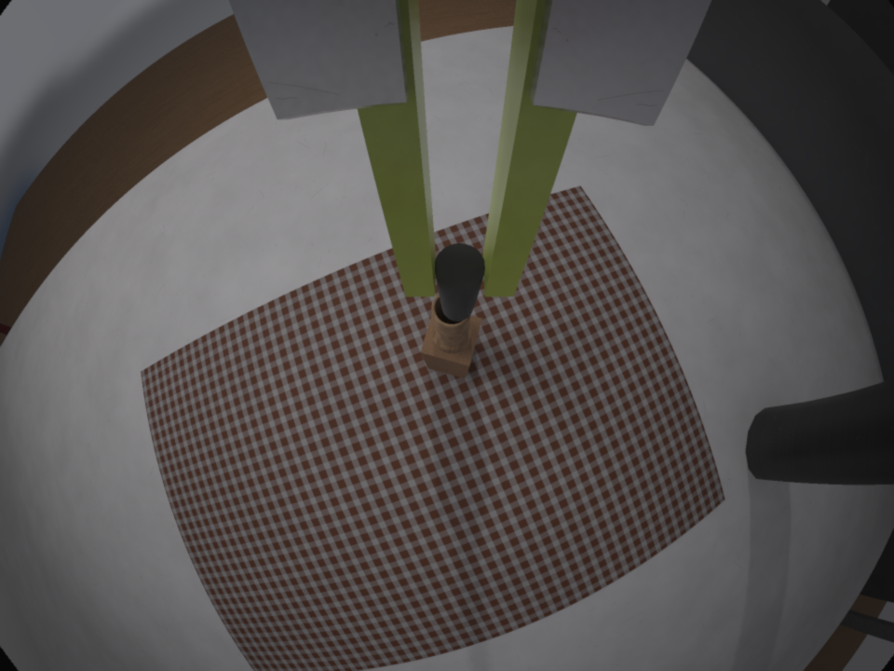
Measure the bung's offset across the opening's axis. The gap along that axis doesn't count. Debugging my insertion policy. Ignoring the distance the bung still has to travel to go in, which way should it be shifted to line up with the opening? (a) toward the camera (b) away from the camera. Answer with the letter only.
b
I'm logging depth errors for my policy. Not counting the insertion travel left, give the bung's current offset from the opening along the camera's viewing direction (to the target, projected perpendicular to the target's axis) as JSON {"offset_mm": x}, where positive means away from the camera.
{"offset_mm": -1.8}
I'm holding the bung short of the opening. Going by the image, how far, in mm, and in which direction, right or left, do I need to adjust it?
2.4 mm, left
